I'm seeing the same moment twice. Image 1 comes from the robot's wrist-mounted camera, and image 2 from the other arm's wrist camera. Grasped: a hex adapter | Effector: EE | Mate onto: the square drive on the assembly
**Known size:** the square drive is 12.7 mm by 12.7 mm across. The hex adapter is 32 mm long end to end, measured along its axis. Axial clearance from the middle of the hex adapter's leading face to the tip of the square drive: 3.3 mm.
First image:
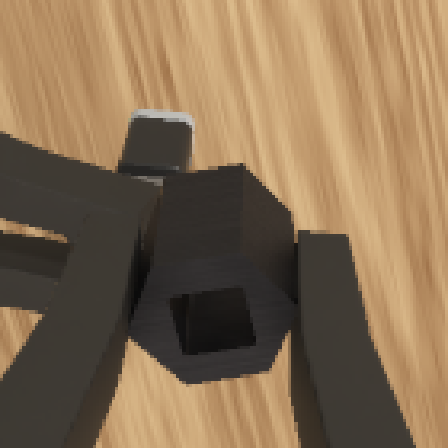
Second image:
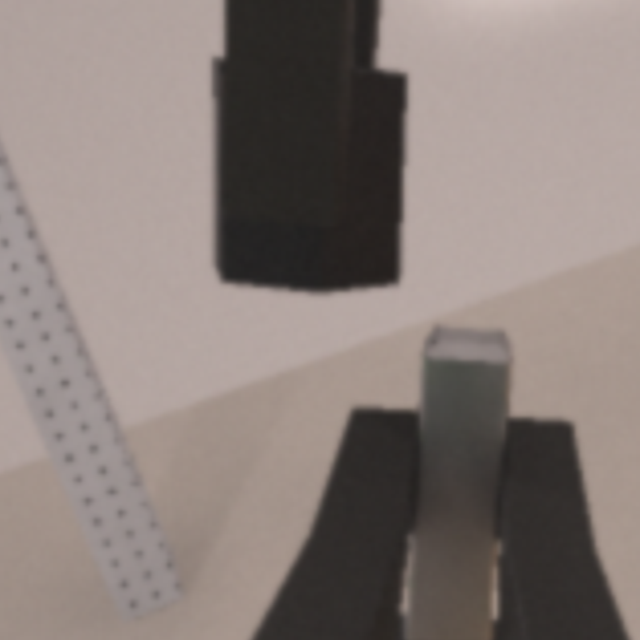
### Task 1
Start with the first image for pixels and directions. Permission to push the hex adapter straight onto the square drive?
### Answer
Not yet. Twist the hex adapter 16° clockwise, as seen from its back end. Move the hex adapter 16 mm left and 27 mm to the far side. Then guide it straight on.

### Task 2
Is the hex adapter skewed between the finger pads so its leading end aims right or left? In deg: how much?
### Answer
Left, 1°
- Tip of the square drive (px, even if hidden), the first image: [125, 309]
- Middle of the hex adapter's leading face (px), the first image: [218, 225]
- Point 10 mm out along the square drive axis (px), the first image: [119, 339]
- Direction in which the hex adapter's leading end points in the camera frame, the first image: [-0.09, -0.53, 0.85]
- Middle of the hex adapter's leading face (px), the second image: [305, 275]
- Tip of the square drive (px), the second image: [469, 335]
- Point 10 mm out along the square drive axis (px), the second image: [473, 267]
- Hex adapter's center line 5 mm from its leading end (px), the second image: [306, 243]
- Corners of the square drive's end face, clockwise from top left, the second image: [433, 324], [505, 329], [506, 347], [430, 341]
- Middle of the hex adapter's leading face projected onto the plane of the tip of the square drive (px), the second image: [305, 296]
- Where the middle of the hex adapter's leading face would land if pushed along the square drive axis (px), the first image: [219, 216]
